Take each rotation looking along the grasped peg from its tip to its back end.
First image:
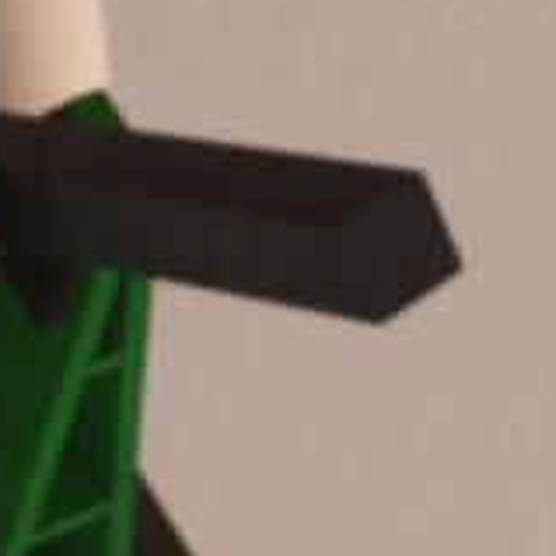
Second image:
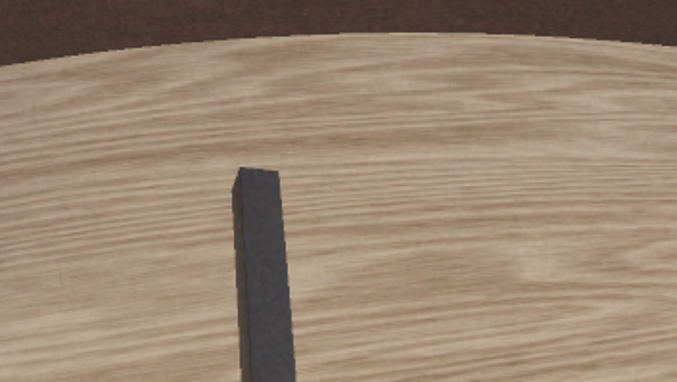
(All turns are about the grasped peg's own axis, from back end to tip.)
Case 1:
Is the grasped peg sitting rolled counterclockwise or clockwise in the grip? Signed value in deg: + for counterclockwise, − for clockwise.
+11
